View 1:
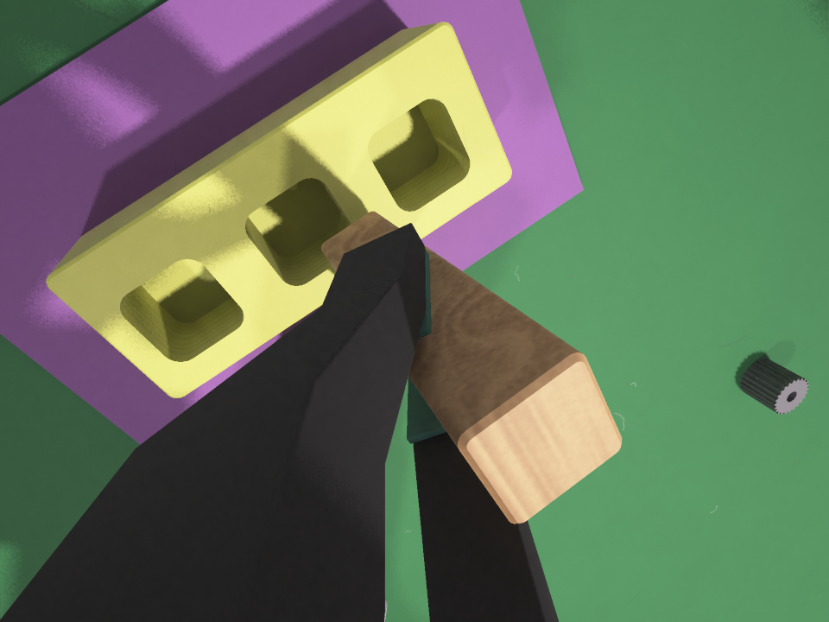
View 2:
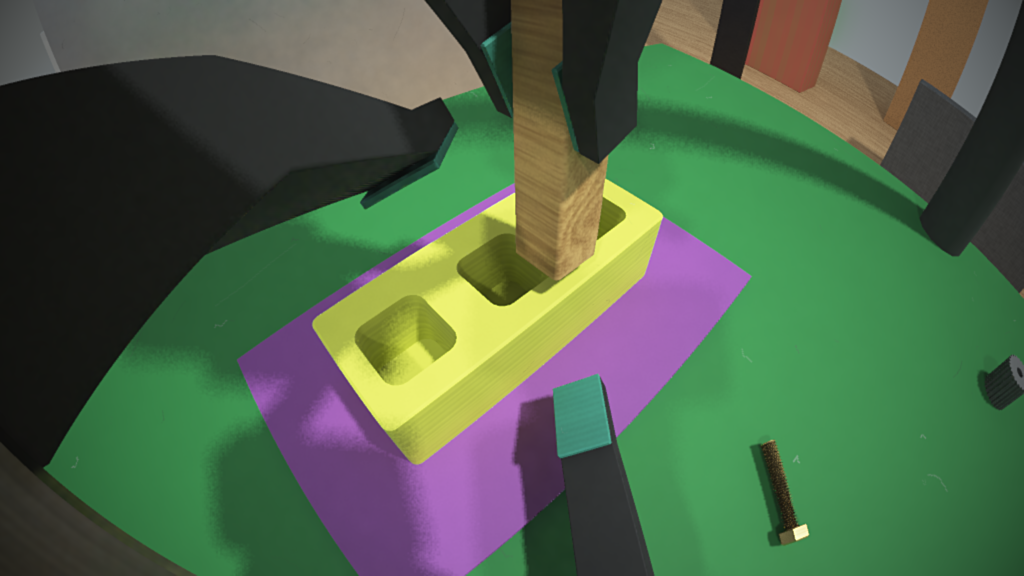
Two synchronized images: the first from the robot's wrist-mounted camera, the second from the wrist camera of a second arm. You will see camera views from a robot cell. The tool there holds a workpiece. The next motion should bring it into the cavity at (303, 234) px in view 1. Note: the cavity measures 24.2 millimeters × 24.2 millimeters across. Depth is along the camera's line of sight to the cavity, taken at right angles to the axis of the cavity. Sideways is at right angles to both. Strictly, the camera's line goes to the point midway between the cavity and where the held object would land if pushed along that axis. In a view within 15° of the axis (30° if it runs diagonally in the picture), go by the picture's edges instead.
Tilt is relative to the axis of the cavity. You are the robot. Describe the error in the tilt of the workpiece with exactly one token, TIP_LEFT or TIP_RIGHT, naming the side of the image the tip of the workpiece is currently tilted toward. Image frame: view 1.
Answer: TIP_LEFT
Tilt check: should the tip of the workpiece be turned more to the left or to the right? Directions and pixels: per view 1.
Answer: right
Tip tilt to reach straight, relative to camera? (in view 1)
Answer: 3° toward the camera.
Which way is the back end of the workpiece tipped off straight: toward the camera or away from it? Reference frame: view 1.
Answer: The back end is tipped toward the camera.
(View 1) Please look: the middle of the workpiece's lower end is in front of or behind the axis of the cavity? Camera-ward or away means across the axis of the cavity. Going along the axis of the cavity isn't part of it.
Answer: behind
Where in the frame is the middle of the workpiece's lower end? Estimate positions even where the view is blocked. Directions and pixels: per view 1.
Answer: [363, 253]
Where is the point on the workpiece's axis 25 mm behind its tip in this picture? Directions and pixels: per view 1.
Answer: [390, 281]
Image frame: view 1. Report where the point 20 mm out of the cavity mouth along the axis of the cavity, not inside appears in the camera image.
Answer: [315, 258]
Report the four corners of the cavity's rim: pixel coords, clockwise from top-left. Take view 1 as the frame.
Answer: [236, 222], [316, 170], [364, 244], [292, 292]
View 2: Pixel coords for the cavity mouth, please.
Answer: [504, 267]
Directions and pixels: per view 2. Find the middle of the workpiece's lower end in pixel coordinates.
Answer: [555, 253]
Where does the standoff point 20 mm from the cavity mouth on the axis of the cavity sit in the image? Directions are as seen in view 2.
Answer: [502, 218]
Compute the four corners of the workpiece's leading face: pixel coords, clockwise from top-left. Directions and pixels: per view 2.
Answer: [517, 252], [554, 229], [593, 254], [556, 281]
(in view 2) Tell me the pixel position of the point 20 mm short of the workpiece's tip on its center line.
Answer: [558, 197]
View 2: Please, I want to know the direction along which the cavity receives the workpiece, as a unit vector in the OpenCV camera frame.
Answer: [0.02, 0.63, 0.78]
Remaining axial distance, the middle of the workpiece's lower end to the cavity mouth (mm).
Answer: 7.1 mm
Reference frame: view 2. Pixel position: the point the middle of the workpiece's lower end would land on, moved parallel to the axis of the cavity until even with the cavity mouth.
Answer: [553, 269]
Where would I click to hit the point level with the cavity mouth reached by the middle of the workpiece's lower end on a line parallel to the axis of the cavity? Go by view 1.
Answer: [357, 245]
